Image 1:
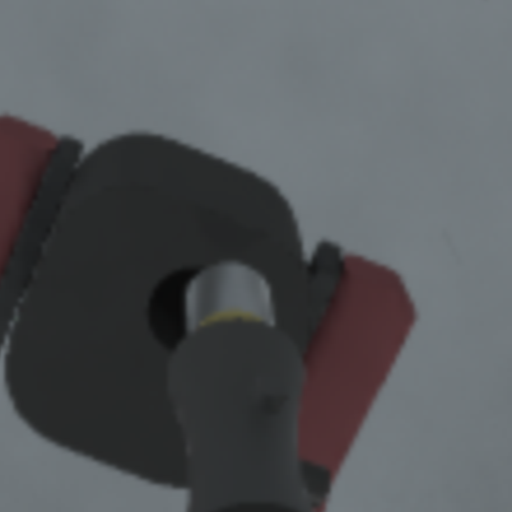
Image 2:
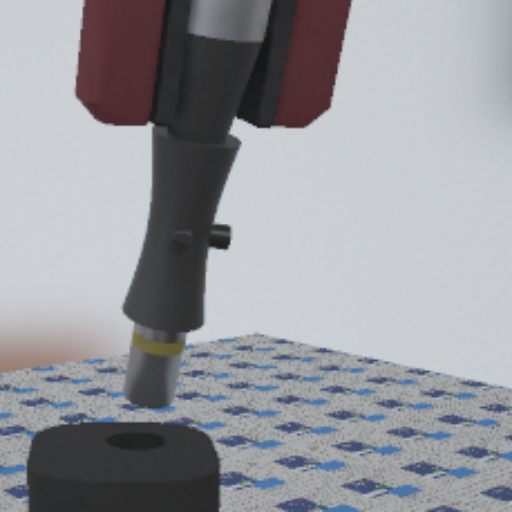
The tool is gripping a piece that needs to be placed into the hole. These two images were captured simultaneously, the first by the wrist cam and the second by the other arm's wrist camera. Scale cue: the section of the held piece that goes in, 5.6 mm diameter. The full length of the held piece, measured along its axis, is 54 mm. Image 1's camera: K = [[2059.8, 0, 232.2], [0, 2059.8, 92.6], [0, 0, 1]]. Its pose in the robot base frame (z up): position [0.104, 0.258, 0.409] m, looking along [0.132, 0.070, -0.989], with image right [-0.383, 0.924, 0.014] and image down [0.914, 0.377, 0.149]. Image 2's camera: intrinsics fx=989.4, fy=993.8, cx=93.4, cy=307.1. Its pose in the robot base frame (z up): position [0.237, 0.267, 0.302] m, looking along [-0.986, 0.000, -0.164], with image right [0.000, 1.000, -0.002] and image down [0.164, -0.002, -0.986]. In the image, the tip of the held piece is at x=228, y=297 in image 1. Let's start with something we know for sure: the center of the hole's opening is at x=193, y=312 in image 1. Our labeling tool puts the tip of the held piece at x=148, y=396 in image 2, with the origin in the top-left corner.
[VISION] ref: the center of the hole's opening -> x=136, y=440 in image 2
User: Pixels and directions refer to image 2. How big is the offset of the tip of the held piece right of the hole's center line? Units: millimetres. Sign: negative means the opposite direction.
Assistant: 1.2
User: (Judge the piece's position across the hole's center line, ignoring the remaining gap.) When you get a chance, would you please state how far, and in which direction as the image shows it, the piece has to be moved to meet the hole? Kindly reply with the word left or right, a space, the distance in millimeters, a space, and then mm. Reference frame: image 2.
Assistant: left 1.2 mm
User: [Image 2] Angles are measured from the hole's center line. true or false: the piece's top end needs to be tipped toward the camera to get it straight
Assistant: false
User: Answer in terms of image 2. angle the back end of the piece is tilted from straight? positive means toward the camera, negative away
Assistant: +14°
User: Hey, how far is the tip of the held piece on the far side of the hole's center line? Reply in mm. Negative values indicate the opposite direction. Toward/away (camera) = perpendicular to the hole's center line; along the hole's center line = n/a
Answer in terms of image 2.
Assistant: 2.9
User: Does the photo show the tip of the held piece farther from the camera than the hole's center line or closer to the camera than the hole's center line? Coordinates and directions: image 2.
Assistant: farther
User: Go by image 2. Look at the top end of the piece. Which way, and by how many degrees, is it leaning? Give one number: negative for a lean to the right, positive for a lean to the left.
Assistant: -9°
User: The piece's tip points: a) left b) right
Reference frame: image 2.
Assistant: a
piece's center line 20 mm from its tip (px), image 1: x=245, y=474
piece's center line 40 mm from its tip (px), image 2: x=219, y=11
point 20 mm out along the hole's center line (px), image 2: x=137, y=249
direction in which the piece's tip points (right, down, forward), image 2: [-0.14, 0.90, 0.40]
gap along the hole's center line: 4.1 mm
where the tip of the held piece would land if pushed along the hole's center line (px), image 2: x=147, y=432
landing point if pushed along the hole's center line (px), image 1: x=227, y=282
